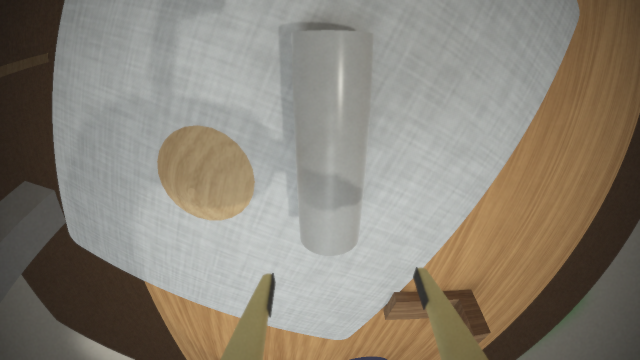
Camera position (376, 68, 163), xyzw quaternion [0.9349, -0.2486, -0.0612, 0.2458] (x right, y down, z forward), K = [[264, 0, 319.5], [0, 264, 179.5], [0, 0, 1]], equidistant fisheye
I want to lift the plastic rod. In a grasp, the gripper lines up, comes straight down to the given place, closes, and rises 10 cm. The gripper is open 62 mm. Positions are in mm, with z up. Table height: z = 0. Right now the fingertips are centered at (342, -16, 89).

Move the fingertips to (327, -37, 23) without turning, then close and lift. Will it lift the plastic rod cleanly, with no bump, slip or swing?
Yes.

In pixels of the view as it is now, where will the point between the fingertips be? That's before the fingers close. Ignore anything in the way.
(332, 226)

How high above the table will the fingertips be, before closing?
23 mm
